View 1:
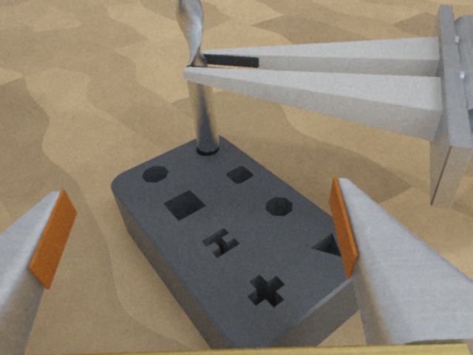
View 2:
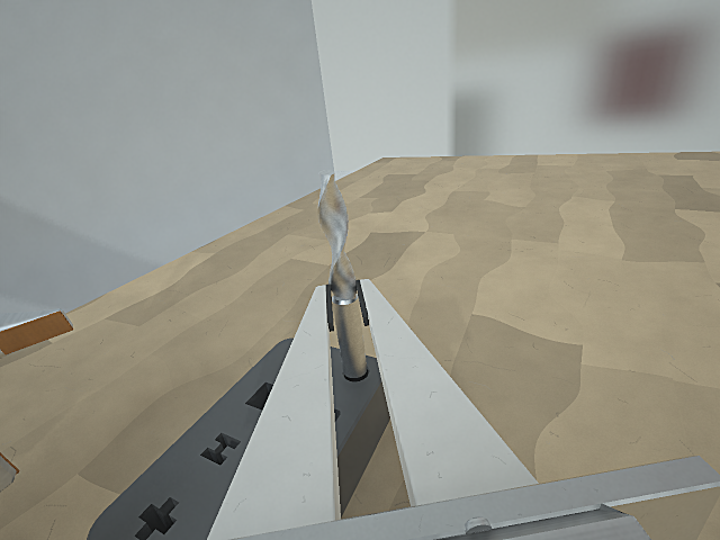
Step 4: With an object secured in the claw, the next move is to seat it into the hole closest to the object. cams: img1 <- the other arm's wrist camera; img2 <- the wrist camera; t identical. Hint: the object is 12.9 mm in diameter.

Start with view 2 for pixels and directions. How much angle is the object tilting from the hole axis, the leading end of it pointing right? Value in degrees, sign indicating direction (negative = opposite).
0
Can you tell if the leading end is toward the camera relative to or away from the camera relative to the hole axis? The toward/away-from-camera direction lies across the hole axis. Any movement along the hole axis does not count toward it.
toward
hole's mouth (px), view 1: (207, 148)
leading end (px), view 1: (208, 147)
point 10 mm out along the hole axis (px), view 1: (205, 134)
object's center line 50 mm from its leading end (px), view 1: (197, 67)
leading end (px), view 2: (355, 371)
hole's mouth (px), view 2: (356, 372)
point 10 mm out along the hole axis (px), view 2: (354, 357)
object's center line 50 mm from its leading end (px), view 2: (343, 290)
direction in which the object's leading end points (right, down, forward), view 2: [0.10, 0.89, 0.45]
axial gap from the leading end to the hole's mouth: 2 mm
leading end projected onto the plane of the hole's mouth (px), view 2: (355, 373)
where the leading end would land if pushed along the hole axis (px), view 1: (209, 149)
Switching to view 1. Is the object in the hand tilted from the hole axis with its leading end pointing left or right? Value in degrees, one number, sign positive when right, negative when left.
0
